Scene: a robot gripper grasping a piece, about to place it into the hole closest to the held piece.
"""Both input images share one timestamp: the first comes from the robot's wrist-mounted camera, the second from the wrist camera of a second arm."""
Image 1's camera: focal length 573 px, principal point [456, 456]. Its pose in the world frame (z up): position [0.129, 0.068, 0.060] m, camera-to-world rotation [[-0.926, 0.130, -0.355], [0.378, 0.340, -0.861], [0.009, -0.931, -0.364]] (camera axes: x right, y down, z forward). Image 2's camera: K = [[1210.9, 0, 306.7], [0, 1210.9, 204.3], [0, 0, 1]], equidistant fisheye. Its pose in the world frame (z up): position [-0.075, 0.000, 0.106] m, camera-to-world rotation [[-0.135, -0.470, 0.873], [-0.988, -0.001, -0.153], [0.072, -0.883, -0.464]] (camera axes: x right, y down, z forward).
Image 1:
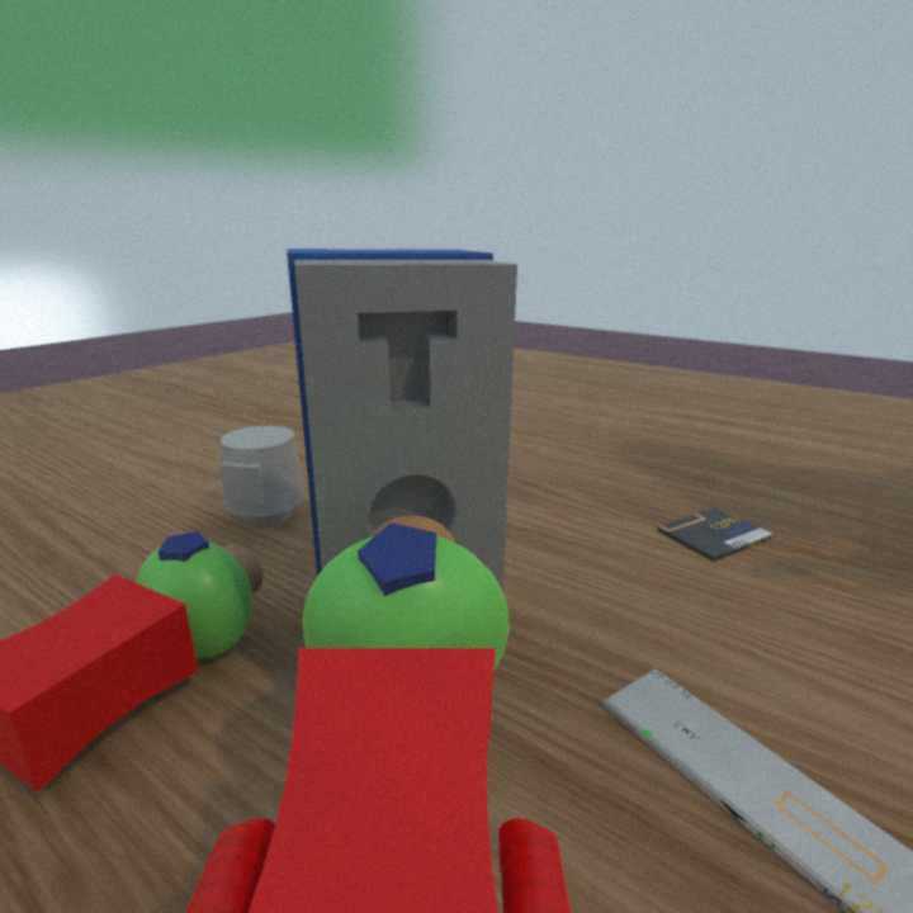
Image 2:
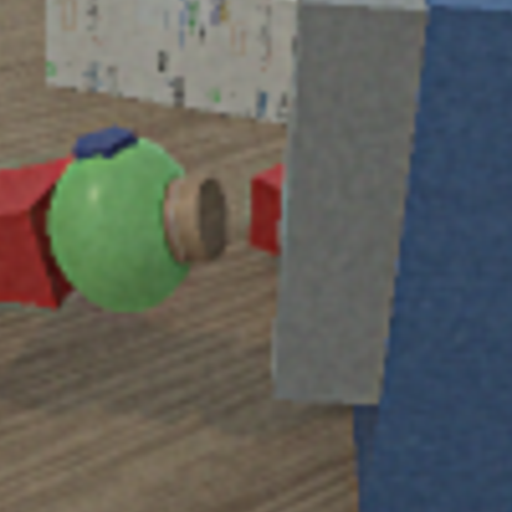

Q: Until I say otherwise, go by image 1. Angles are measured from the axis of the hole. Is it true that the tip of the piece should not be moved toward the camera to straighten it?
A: Yes
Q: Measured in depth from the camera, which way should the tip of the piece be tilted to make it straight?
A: Away from the camera
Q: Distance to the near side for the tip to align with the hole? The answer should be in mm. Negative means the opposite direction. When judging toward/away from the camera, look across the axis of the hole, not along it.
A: -1.2
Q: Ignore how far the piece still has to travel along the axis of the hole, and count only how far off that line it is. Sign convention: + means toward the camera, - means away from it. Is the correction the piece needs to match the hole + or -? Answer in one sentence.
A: The correction is -.
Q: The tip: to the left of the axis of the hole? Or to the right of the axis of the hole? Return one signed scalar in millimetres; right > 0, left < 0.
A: -1.9
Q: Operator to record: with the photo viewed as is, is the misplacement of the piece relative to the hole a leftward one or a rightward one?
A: Leftward
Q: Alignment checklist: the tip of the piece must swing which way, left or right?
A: left
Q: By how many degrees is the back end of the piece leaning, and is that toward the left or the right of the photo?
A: 19°, toward the left.
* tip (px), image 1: [413, 545]
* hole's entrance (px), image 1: [413, 516]
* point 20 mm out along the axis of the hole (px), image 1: [436, 572]
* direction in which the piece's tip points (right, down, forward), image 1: [0.00, -0.60, 0.80]
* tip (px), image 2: [213, 218]
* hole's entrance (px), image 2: [282, 231]
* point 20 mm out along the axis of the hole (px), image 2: [161, 224]
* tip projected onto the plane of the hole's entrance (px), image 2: [282, 222]
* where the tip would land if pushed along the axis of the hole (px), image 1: [401, 515]
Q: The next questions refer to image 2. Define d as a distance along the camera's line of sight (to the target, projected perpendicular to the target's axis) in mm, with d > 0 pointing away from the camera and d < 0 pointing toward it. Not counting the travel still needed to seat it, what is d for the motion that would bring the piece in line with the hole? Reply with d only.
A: -1.6
